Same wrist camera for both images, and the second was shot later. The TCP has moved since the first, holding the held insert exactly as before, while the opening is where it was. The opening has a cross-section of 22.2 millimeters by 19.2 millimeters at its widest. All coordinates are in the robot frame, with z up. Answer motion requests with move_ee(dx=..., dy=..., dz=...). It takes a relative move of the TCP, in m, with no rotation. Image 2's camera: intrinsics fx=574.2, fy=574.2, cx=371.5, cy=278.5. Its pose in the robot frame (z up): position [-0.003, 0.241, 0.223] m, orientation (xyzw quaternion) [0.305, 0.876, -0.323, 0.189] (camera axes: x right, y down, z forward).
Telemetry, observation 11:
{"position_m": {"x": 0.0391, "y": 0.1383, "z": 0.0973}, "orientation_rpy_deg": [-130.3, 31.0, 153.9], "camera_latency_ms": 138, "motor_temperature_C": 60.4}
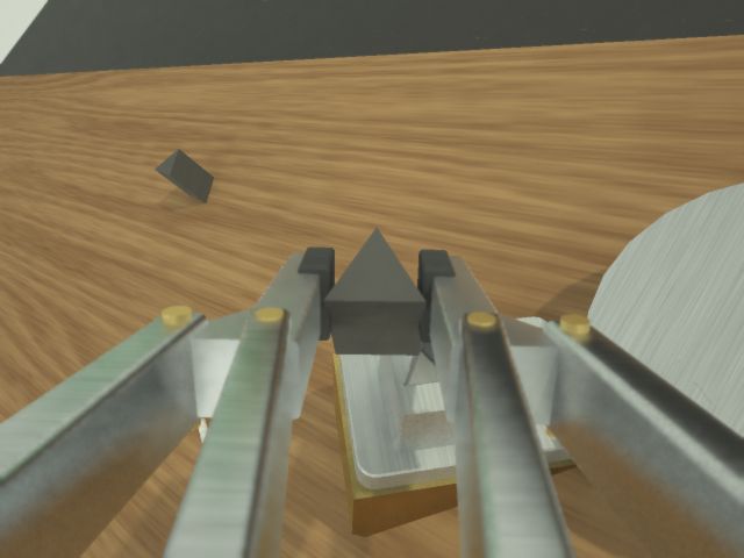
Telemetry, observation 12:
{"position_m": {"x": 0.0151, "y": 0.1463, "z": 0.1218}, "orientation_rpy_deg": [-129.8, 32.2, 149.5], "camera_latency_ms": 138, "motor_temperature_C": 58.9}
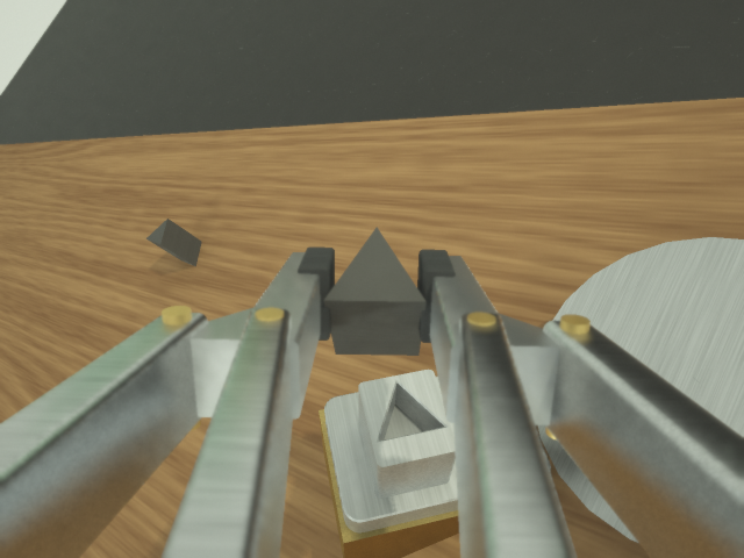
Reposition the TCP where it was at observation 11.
move_ee(dx=0.0240, dy=-0.0080, dz=-0.0245)
